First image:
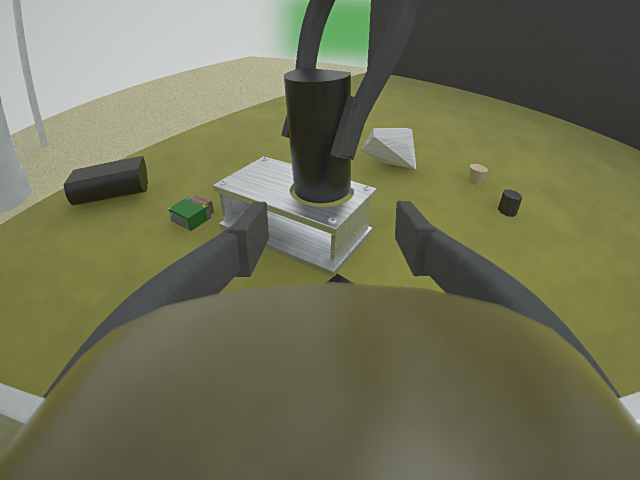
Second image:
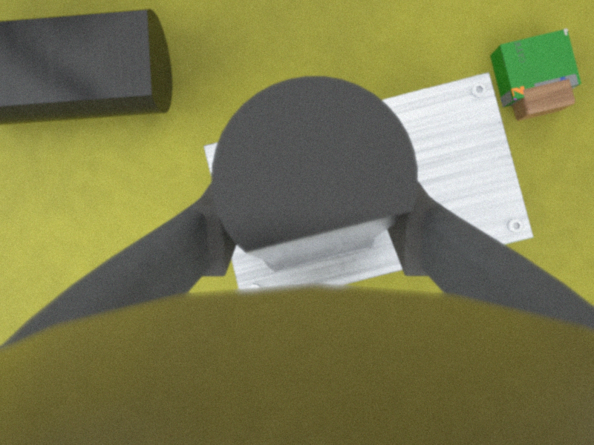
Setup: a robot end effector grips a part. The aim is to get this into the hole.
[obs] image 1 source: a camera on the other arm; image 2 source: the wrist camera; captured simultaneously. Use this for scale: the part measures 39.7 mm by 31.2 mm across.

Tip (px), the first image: (322, 187)
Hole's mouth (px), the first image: (321, 189)
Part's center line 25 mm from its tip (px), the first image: (320, 155)
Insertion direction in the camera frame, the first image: [-0.02, 0.80, 0.60]
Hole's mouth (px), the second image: (313, 220)
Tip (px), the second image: (314, 222)
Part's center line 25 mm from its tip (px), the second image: (314, 213)
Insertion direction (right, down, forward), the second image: [0.04, 0.03, 1.00]
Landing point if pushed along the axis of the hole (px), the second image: (314, 222)
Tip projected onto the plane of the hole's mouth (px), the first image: (322, 189)
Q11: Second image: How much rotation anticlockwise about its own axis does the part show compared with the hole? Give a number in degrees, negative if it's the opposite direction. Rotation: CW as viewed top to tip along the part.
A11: 0
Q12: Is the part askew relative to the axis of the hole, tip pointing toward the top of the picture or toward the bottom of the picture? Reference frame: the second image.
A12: Down
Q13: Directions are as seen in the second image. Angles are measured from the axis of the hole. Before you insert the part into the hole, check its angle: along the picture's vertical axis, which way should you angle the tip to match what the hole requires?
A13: Up
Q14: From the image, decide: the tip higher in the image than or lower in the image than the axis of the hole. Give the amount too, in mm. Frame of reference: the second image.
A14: Lower, 0.7 mm
